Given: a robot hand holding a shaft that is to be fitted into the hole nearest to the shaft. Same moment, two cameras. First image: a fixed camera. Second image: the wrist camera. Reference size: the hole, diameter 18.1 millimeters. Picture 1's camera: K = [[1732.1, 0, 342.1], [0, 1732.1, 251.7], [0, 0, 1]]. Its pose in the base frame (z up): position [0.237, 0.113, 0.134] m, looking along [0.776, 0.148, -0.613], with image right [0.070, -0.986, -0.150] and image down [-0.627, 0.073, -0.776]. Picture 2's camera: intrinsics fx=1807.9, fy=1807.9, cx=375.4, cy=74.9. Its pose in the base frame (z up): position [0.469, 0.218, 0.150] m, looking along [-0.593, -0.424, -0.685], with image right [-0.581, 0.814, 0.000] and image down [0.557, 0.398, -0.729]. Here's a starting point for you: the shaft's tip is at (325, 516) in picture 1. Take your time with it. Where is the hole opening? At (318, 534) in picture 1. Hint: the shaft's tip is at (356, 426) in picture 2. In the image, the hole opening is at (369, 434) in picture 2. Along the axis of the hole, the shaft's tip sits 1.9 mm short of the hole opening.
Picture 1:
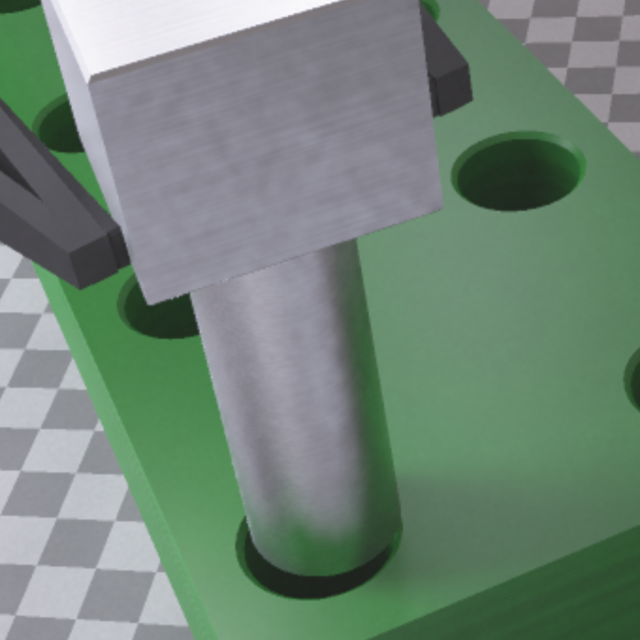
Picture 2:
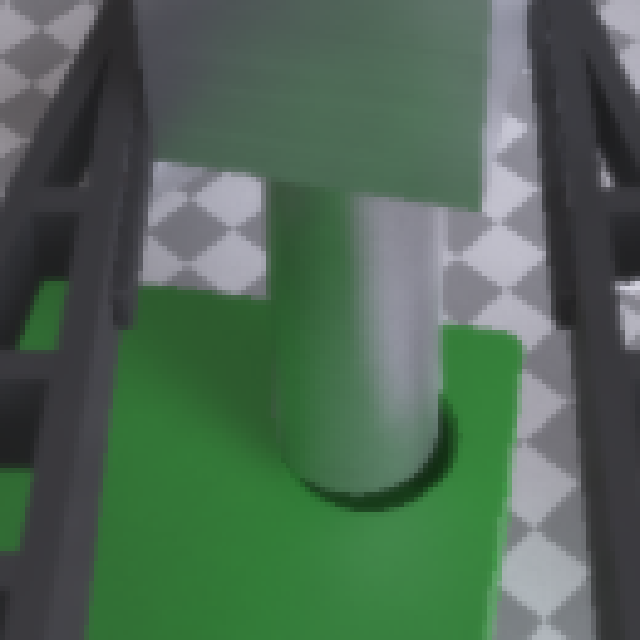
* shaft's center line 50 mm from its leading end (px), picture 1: (254, 179)
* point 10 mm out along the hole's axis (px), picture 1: (304, 474)
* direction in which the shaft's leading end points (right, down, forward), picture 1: [0.13, 0.76, 0.64]
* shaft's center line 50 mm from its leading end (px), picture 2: (352, 85)
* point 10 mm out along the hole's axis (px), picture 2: (369, 379)
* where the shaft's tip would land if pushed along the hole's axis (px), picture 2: (356, 436)
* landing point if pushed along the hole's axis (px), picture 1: (327, 527)

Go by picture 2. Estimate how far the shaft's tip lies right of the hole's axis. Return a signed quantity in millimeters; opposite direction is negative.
-1.4

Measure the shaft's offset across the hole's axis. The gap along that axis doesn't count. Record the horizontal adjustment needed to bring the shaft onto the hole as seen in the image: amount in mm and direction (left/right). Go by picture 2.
1.4 mm right

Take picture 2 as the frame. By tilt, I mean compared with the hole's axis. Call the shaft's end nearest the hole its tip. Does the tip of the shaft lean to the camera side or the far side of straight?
It leans to the camera side, by 2°.

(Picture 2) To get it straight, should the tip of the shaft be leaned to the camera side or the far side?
Lean it 2° to the far side.
